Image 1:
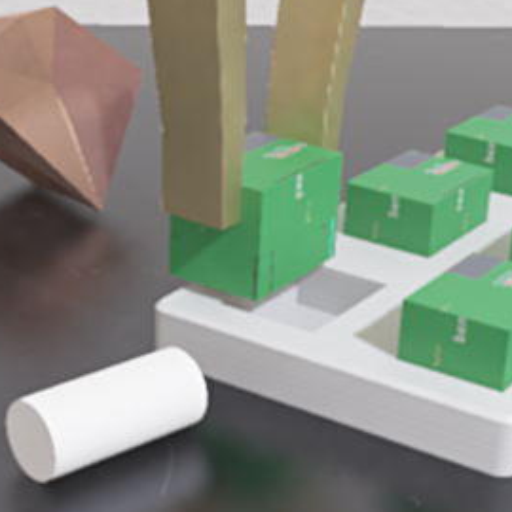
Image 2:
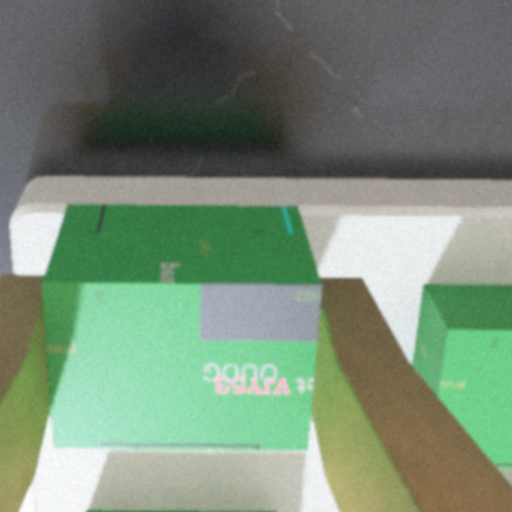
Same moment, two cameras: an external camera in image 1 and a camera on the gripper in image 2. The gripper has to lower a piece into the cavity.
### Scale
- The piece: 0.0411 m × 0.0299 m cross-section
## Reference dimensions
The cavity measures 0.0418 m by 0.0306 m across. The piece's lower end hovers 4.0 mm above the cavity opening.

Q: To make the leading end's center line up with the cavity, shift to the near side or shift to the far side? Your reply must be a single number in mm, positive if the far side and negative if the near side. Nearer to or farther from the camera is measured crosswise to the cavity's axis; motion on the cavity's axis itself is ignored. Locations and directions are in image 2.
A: 17.7
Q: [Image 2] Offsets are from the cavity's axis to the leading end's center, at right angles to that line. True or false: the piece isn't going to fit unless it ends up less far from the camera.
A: False
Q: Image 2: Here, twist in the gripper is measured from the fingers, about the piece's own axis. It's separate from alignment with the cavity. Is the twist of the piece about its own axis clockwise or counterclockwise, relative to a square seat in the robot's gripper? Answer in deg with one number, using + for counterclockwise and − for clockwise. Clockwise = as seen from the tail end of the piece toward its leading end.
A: 0
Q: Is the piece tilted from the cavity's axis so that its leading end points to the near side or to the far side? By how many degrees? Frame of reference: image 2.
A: 0 deg
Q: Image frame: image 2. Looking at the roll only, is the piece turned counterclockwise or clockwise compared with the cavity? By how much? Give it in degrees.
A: 0 deg
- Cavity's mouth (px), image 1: (305, 294)
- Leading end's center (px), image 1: (253, 265)
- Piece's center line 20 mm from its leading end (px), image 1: (256, 199)
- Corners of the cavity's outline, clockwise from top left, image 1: (218, 303), (298, 258), (388, 284), (312, 333)
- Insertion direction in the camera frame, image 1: [-0.05, 0.89, 0.45]
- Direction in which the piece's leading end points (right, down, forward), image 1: [-0.05, 0.89, 0.45]
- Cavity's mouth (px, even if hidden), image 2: (182, 351)
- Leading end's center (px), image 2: (182, 279)
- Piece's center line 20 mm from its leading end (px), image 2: (181, 333)
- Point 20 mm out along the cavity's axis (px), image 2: (181, 408)
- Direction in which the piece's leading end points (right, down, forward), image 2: [0.00, -0.43, 0.90]
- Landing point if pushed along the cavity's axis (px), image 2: (182, 270)
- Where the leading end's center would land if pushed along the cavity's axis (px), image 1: (252, 278)
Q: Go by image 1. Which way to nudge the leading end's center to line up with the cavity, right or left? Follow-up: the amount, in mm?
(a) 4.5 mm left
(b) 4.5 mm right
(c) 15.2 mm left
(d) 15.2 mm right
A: d
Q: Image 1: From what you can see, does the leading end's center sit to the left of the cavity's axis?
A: Yes
